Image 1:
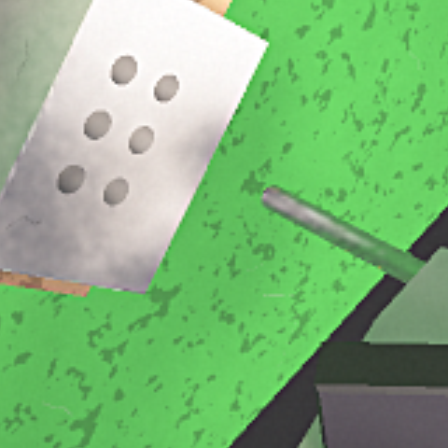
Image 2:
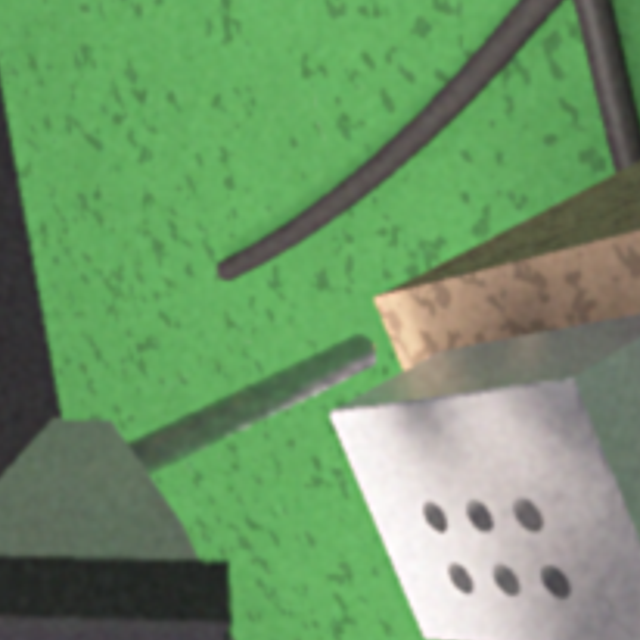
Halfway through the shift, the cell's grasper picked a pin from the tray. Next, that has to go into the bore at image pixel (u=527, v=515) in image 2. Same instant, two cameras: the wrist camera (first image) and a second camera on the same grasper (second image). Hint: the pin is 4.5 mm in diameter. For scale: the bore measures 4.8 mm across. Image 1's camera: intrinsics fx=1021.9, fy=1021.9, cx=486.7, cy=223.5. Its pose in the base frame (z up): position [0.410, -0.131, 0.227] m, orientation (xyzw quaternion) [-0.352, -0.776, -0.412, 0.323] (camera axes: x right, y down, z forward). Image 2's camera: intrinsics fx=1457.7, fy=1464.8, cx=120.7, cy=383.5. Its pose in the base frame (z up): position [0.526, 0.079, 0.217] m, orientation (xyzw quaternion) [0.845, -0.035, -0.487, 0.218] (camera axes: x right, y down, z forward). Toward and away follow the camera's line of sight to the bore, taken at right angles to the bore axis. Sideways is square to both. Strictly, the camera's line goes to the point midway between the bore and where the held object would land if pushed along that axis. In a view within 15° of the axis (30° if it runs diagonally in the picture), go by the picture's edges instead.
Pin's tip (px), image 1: x=267, y=194
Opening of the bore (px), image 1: x=116, y=191
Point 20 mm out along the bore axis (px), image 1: x=199, y=244
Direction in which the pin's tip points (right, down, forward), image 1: [-0.82, -0.39, 0.42]
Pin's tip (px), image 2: x=368, y=348
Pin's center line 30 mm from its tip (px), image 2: x=172, y=442
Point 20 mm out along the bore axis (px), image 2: x=410, y=590
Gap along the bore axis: 6.4 mm
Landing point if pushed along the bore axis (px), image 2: x=405, y=328
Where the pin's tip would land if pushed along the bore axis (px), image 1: x=243, y=180
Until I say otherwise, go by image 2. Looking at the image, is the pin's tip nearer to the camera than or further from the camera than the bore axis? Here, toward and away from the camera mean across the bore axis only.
Further
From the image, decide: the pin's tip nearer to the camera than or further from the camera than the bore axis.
Further
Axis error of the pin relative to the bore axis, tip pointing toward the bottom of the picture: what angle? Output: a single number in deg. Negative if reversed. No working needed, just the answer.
+2
